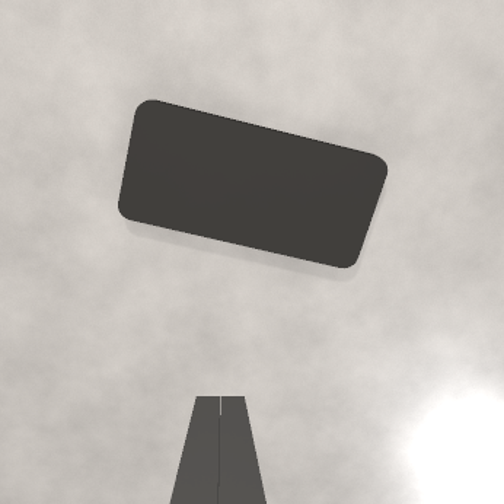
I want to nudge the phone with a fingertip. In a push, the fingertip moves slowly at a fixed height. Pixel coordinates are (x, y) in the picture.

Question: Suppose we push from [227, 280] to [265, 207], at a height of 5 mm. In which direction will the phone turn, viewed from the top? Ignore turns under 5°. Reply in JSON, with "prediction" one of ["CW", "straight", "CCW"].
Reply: {"prediction": "CCW"}
